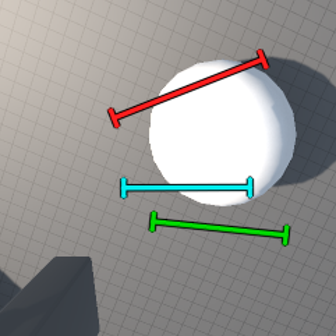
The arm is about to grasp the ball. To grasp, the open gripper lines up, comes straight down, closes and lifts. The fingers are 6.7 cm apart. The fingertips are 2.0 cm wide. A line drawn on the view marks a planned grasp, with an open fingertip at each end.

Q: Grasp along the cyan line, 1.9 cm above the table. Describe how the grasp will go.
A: A finger hits the ball on the way in.
